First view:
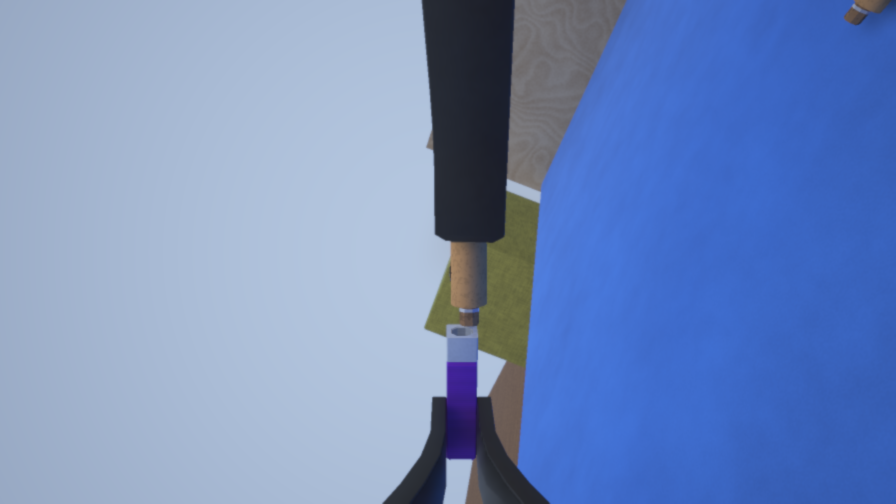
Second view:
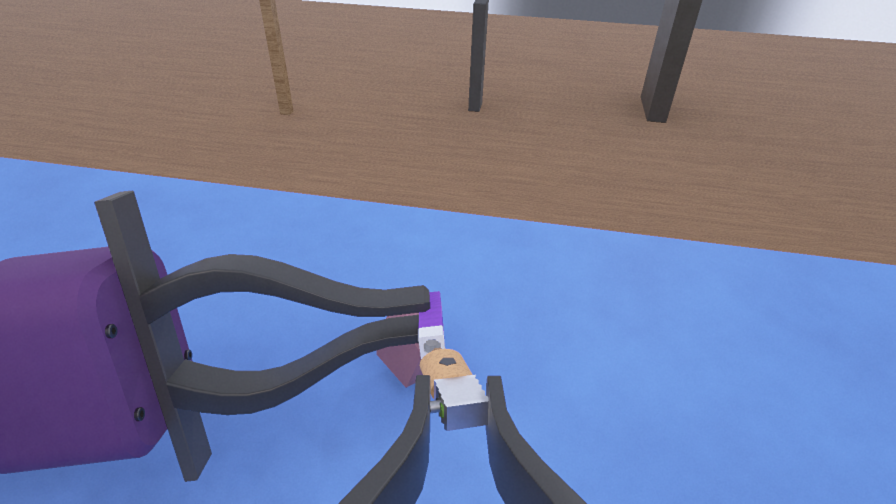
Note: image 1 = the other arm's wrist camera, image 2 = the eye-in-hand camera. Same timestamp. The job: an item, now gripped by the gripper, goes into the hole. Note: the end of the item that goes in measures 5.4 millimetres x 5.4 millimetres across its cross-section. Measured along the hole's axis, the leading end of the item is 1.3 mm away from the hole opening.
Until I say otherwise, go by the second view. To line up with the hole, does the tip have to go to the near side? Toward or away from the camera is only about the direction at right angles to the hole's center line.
yes
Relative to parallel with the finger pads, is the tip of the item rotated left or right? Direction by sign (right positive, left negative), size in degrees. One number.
-14
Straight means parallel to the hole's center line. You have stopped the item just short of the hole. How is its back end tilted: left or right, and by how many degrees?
Right, 11°
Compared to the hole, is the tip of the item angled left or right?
Left.
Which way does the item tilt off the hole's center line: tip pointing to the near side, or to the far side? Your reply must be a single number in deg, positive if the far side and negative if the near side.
2
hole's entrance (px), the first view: (461, 331)
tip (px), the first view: (469, 324)
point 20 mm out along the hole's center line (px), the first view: (462, 263)
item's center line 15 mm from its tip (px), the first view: (468, 271)
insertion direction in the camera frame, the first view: [0.00, 0.96, 0.29]
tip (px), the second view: (437, 354)
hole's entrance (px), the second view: (432, 347)
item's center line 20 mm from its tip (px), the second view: (451, 383)
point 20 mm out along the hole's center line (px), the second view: (433, 378)
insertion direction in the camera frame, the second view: [-0.04, -0.32, 0.95]
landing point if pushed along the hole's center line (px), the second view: (437, 352)
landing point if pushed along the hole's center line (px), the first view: (469, 328)
